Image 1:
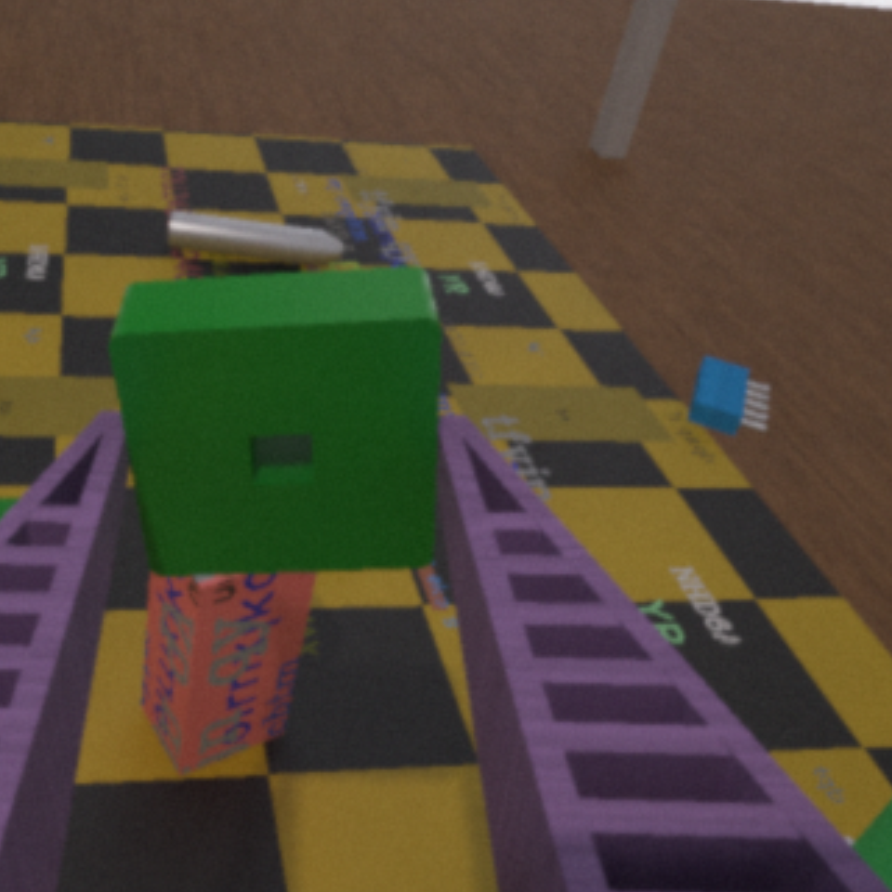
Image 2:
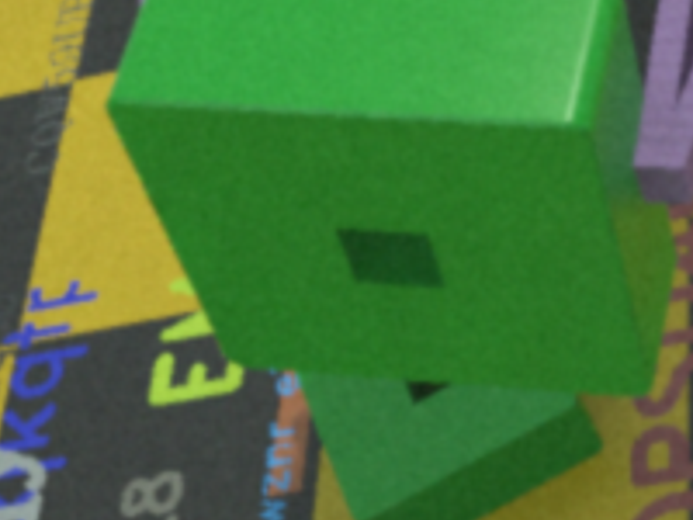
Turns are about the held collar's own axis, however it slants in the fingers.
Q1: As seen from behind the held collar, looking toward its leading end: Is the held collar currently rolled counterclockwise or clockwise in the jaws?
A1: Counterclockwise
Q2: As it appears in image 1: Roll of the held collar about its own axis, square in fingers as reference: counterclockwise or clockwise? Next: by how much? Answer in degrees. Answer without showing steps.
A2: Counterclockwise, 4.0°
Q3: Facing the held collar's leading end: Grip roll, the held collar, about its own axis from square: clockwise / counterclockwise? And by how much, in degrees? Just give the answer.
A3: Clockwise, 4.0°
